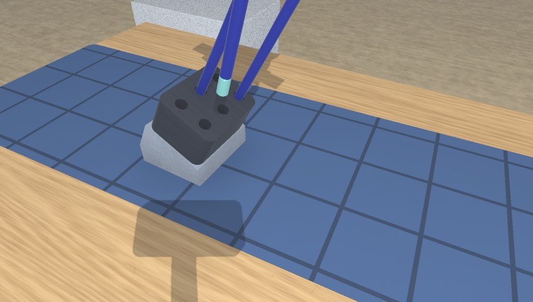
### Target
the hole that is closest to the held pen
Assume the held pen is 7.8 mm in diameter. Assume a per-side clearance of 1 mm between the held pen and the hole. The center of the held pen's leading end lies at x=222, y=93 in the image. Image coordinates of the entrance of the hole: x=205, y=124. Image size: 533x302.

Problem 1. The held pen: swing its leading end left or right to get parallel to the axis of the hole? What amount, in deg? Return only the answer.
11 degrees left

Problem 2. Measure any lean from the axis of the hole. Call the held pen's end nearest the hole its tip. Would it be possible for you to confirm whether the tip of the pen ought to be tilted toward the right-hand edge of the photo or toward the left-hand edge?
It ought to be tilted toward the left-hand edge.

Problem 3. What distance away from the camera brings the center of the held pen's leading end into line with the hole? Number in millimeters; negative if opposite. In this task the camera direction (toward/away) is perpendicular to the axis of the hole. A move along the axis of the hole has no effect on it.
+1.1

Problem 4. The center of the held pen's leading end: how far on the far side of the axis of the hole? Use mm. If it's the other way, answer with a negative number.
-1.1

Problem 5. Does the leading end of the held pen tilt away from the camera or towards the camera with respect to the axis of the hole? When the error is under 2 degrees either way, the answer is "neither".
towards

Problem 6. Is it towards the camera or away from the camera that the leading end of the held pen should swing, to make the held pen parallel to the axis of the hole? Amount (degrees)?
3 degrees away

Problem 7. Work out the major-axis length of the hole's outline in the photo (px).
14

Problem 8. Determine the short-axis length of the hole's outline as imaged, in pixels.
10

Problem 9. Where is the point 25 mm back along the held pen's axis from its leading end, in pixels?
x=228, y=62

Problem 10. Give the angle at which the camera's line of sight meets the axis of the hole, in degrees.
40

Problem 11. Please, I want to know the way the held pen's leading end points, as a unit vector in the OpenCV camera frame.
[-0.25, 0.63, 0.73]

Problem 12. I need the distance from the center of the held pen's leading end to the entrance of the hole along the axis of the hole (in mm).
36.8

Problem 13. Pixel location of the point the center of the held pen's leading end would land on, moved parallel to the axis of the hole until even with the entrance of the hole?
x=205, y=125
